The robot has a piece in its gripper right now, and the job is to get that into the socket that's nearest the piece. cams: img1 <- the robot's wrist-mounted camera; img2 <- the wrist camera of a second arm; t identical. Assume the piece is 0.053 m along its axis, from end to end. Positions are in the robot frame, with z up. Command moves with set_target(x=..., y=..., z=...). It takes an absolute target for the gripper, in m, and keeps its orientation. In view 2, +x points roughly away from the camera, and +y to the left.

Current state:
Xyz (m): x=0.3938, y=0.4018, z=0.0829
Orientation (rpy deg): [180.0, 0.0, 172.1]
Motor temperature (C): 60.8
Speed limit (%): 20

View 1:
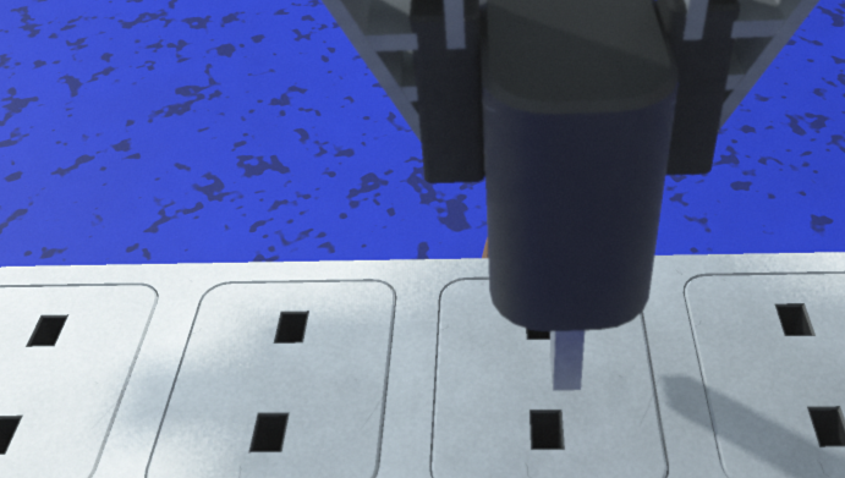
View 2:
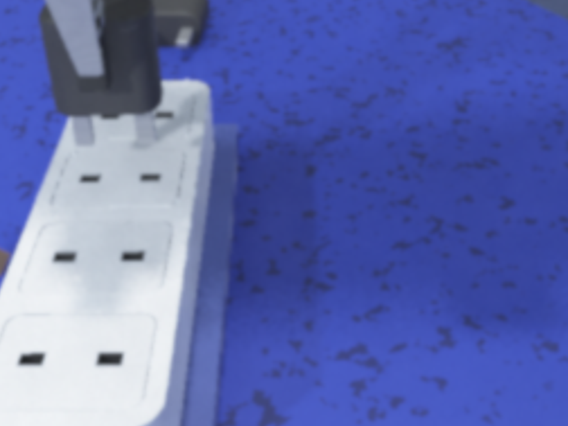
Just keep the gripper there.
set_target(x=0.3938, y=0.4018, z=0.0829)
